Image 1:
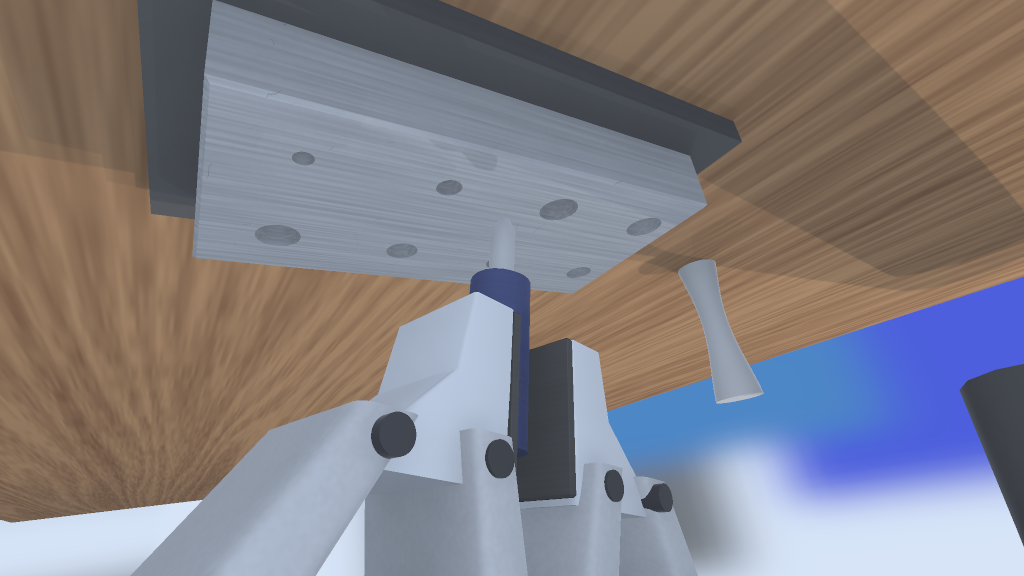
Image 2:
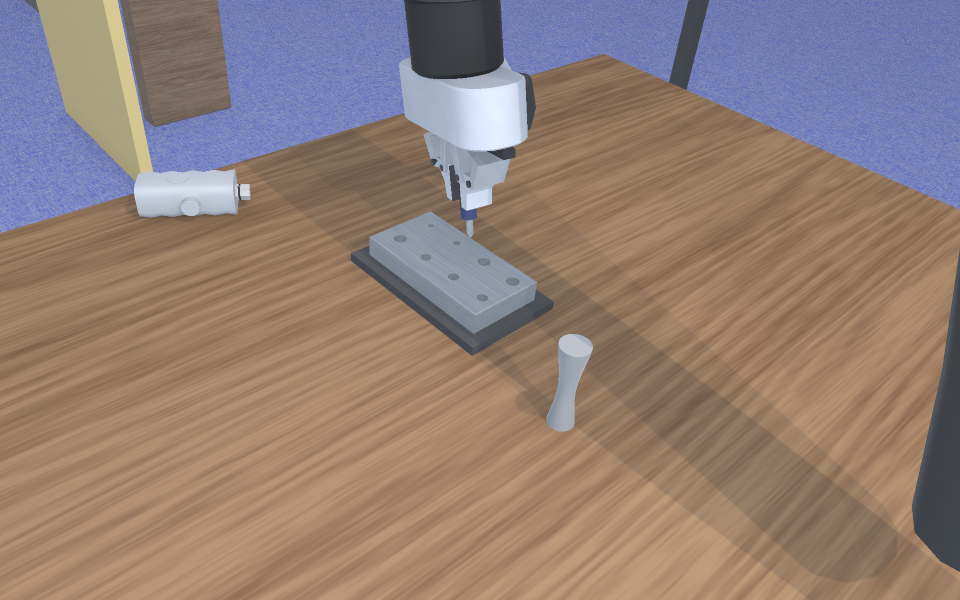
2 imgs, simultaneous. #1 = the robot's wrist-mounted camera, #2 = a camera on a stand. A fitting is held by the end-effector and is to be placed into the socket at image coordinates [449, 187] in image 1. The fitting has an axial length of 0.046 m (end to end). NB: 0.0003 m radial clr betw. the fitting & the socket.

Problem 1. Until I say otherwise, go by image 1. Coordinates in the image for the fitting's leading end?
(503, 219)
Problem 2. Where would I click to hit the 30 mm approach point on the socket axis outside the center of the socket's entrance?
(466, 324)
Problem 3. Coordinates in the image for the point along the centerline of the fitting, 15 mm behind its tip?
(500, 283)
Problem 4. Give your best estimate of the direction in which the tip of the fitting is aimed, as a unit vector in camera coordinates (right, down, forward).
[0.04, -0.87, 0.50]
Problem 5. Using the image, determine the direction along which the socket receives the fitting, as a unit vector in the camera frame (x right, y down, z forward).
[-0.15, -0.91, 0.39]
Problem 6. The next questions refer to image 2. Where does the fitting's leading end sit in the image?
(470, 236)
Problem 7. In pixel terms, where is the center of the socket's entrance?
(456, 243)
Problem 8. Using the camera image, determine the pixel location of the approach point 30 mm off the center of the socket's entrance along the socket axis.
(459, 207)
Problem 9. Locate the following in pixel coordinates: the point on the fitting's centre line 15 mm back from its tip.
(468, 217)
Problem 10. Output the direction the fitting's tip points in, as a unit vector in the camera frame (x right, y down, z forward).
[0.07, 0.87, 0.48]
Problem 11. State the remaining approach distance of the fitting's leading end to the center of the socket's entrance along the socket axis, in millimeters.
8.7 mm
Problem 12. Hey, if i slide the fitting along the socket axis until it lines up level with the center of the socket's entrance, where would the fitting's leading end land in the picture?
(469, 246)
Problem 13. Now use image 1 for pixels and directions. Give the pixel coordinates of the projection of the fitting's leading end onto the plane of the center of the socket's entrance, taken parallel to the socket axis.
(497, 184)
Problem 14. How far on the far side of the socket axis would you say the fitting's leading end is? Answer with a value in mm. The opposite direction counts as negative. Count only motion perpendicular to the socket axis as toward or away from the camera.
1.0
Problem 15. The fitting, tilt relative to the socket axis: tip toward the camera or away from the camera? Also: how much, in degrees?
Away, 7°
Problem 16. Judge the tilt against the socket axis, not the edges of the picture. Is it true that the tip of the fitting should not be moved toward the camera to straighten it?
No
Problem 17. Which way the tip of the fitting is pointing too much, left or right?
It points too much to the right.
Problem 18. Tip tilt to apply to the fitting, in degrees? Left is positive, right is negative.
+11°
